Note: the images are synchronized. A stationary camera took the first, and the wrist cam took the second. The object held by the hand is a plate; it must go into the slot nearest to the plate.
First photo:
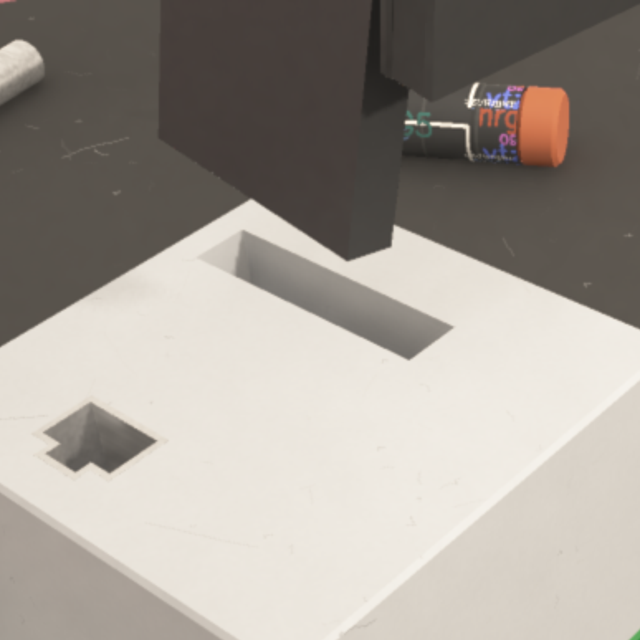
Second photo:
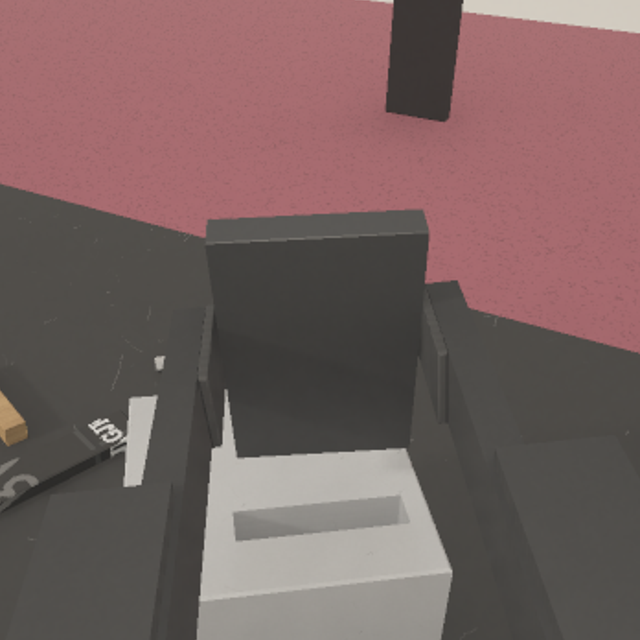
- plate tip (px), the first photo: (270, 191)
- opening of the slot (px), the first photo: (320, 291)
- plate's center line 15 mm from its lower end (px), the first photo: (277, 74)
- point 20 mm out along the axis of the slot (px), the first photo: (302, 154)
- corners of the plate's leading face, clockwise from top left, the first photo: (158, 139), (202, 128), (391, 248), (347, 263)
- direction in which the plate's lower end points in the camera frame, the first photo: [-0.13, 0.83, 0.55]
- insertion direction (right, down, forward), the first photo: [0.04, 0.78, 0.62]
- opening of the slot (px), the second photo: (321, 517)
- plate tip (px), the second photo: (322, 441)
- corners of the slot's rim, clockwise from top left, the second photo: (232, 511), (400, 495), (410, 523), (235, 541)
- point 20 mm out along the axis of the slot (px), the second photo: (324, 448)
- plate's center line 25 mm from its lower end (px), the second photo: (320, 360)
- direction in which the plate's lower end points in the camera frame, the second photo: [0.02, 0.73, 0.68]
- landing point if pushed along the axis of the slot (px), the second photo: (319, 499)
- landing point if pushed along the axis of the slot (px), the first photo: (287, 308)
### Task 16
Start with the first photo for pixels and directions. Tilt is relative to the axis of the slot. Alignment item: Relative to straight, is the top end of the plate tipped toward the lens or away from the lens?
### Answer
The top end is tipped 3.3° away from the lens.
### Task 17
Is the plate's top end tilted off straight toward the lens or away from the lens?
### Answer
Away from the lens, 3.3 degrees.
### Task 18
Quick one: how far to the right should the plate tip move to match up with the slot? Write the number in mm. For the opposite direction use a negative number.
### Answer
4.4
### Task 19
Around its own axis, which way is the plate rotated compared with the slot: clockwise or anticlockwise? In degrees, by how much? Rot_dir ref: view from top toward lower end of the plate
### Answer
6.0° clockwise
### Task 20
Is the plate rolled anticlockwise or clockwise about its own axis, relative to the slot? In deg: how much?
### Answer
6.0° clockwise
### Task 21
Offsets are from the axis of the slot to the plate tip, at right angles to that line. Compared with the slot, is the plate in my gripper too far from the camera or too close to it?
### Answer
It's too close to the camera.
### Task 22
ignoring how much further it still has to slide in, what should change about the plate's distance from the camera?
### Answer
make it farther
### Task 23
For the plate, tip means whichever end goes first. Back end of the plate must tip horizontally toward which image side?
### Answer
Left
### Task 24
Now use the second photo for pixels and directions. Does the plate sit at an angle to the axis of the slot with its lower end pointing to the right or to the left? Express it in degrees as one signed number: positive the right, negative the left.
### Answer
2.5
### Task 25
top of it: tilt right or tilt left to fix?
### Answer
right
